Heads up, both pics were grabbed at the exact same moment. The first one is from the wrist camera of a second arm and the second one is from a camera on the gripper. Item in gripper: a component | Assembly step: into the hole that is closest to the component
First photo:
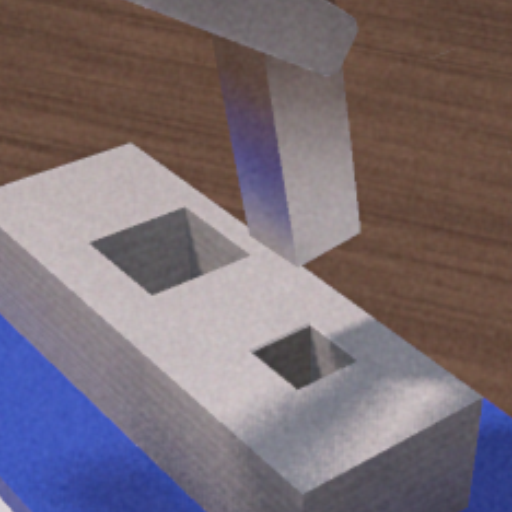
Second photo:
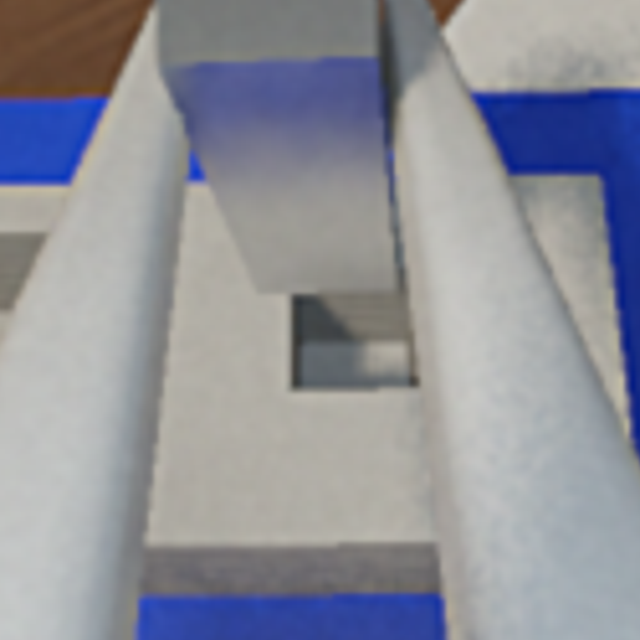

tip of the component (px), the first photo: (304, 233)
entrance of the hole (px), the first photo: (304, 354)
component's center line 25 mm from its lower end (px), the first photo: (281, 81)
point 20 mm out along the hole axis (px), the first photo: (304, 250)
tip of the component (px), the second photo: (325, 223)
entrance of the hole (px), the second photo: (353, 325)
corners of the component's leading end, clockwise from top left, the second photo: (257, 159), (392, 154), (398, 290), (257, 294)
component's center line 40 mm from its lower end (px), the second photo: (286, 50)
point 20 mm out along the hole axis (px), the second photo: (353, 247)
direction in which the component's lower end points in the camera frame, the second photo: [0.09, 0.41, 0.91]
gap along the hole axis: 21.0 mm
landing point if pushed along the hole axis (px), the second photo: (329, 307)
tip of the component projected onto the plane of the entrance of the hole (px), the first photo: (304, 343)
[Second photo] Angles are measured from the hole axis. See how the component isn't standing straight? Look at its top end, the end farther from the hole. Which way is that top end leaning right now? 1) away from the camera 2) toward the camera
2
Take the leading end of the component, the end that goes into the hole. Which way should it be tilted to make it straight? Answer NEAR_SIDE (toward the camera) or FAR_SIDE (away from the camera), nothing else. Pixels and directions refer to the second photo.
NEAR_SIDE
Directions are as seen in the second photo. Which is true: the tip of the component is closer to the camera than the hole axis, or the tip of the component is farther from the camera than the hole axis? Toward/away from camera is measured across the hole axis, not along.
farther
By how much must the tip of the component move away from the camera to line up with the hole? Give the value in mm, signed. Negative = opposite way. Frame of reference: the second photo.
-2.0
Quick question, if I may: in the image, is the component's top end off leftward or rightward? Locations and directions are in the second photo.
It is off 3° leftward.
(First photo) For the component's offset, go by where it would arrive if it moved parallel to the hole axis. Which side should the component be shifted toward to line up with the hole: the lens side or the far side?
the lens side
